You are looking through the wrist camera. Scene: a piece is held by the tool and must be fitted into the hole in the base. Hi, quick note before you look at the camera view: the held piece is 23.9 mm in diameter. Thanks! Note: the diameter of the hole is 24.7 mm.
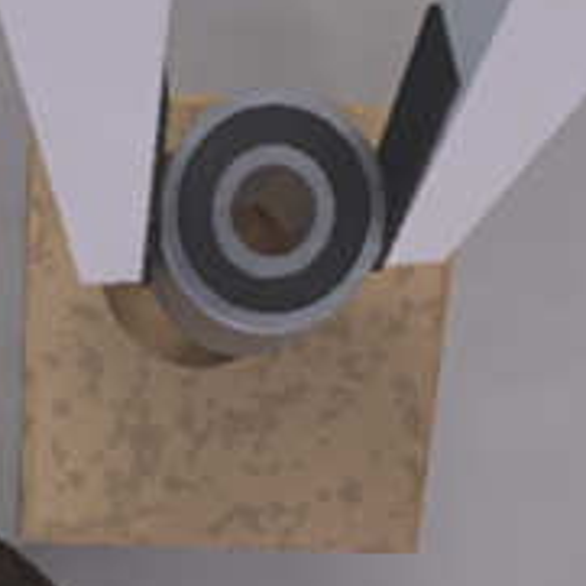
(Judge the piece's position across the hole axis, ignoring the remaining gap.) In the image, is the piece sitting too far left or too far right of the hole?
Right
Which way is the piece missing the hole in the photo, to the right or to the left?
It's missing it to the right.
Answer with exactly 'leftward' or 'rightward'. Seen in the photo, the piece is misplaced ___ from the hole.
rightward
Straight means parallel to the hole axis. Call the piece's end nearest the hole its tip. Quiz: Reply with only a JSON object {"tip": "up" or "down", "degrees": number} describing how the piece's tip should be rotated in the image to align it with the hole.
{"tip": "up", "degrees": 5.4}
